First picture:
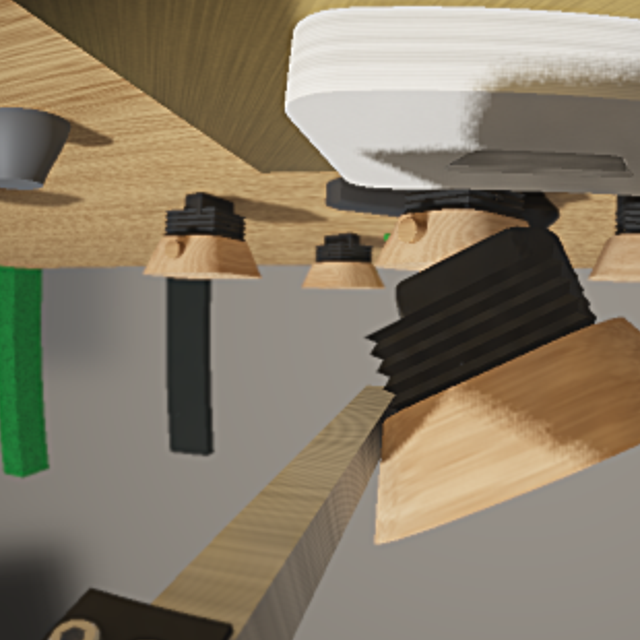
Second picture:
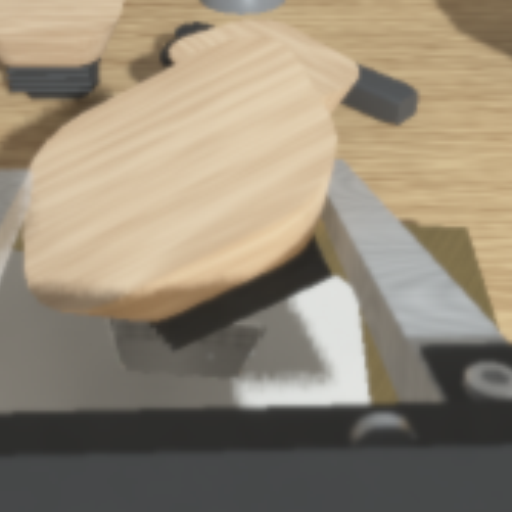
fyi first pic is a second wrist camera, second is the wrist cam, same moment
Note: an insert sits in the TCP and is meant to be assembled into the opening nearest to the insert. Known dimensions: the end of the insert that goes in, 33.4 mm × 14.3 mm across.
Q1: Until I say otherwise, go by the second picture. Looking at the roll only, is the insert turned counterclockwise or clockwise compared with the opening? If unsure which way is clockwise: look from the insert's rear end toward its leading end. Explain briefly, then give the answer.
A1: Across its leading end, its midline runs from [180, 309] to [316, 245]
Matched to the opening, that would run from [179, 291] to [320, 262]
So it's rolled about 16° counterclockwise
Answer: counterclockwise

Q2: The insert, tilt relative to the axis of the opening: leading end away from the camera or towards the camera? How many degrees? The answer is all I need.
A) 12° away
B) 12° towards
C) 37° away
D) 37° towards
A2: A

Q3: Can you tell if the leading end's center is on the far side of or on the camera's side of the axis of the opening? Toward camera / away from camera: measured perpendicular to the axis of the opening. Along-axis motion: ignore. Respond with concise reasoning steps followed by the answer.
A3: The second picture: leading end at [247, 277], opening at [181, 343]
The first picture: leading end at [463, 262], opening at [543, 163]
Let g be the gap along the axis, d the offset away from the second picture's camera, and s the offset to the right in the second picture
s ≈ 13.8 mm
In the second picture it looks 12.3 mm out along the axis: 0.67 g + 0.74 d - 0.04 s = 12.3
In the first picture it looks 17.3 mm out along the axis: 0.97 g + 0.24 d - 0.01 s = 17.3
Solving: g = 17.6 mm, d = 1.4 mm
Answer: far side

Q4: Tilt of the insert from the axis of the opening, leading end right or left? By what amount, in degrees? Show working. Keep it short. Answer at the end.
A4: Leading end at [247, 277]
30 mm back along its center line: [183, 188]
If it were straight, that would be at [249, 156]
The difference has a component of 66.6 px left
At about 5.45 px/mm, that's 66.6 / 5.45 = 12.2 mm
Its rear end leans asin(12.2 / 30) = 24° that way, so its leading end points right
Answer: right, 24°

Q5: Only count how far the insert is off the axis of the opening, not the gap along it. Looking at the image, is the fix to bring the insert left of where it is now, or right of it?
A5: The fix is to bring it left.

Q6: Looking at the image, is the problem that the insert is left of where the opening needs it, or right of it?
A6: It's right of it.

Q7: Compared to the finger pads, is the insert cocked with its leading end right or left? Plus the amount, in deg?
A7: right, 24°

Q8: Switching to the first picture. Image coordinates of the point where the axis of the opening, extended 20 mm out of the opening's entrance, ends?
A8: [542, 277]

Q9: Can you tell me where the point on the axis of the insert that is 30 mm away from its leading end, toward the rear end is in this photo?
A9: [531, 421]

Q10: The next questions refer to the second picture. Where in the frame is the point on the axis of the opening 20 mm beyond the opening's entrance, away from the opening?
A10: [179, 273]

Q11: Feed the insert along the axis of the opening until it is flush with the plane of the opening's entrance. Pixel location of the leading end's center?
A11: [246, 338]

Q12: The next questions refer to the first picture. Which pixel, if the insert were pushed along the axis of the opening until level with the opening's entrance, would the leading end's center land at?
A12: [466, 165]
